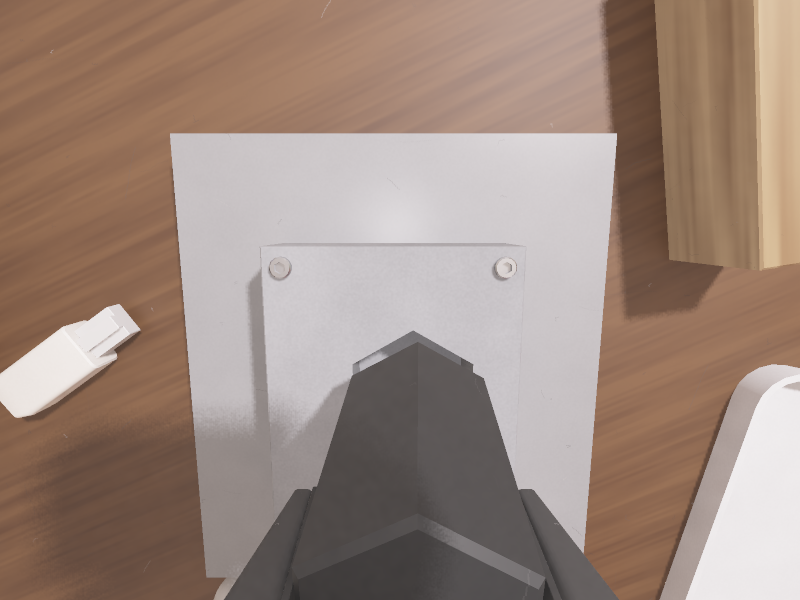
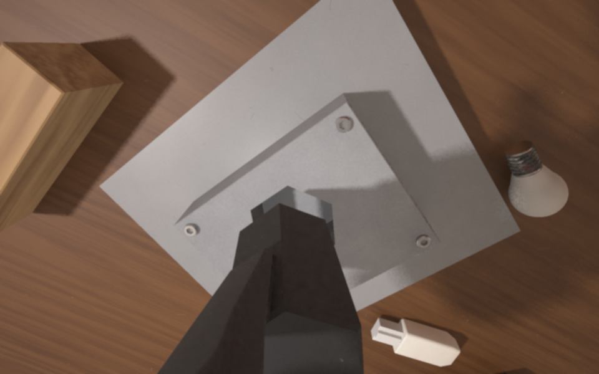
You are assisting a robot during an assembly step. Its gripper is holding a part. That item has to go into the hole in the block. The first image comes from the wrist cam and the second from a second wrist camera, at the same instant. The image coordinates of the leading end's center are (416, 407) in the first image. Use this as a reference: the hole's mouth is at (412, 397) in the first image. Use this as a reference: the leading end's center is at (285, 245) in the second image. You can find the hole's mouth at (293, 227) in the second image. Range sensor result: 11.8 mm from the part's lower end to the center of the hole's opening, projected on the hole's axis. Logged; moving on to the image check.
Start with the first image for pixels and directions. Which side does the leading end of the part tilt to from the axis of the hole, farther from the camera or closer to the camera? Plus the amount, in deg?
closer, 8 degrees
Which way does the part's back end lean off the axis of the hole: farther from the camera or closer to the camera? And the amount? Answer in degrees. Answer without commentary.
farther, 8 degrees
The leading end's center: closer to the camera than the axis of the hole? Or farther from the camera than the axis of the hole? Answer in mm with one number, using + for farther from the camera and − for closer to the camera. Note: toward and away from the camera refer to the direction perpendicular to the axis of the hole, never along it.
-2
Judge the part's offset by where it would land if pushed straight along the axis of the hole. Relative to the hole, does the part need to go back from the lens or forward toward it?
Back from the lens, 2 mm.
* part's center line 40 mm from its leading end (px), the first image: (416, 544)
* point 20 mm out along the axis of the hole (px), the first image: (415, 431)
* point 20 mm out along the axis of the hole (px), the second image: (289, 256)
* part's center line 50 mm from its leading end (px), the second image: (294, 356)
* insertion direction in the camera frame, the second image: [0.06, -0.40, 0.92]
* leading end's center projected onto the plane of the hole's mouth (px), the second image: (288, 229)
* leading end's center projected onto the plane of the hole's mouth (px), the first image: (414, 390)
